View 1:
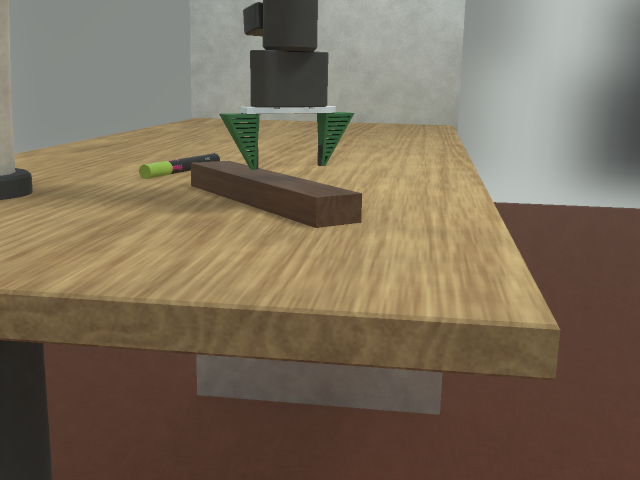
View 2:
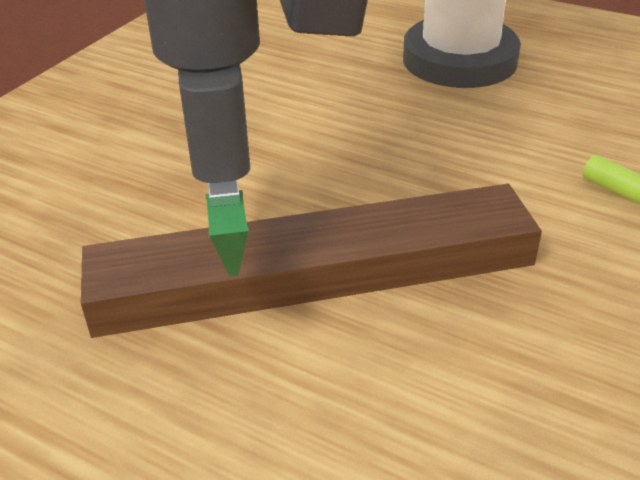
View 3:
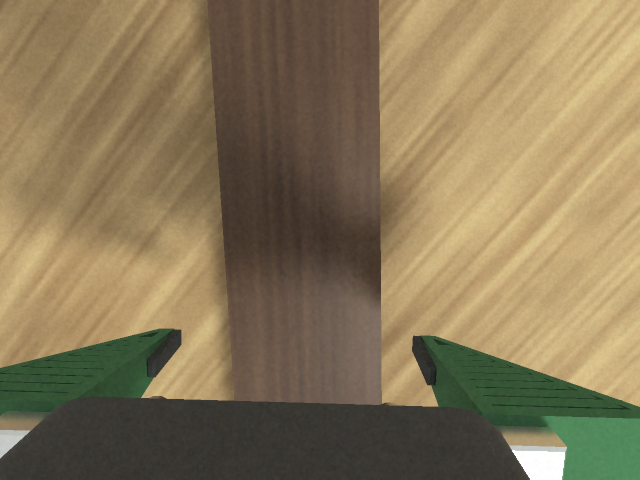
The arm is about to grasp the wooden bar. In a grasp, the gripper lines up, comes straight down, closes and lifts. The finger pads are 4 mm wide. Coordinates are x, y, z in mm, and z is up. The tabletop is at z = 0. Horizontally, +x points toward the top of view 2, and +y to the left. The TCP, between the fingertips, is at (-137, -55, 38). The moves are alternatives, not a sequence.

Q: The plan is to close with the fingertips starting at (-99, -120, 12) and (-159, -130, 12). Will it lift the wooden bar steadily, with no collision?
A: Yes

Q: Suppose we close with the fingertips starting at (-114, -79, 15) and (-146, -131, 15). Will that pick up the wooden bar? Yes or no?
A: No

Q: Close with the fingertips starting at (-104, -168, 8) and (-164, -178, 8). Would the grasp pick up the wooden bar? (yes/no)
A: no

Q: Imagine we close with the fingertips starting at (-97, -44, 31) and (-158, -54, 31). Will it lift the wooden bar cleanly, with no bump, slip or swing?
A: No.

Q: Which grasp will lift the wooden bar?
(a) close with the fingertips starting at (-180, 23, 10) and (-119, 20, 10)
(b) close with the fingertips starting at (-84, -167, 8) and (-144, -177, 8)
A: (b)

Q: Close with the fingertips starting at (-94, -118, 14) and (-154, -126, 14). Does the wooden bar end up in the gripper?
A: Yes

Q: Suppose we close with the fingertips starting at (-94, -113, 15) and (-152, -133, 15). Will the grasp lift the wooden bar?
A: Yes.

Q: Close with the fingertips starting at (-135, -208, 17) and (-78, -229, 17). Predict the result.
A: A finger catches its edge, and pushes it aside.

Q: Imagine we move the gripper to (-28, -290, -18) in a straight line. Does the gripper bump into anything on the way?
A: Yes
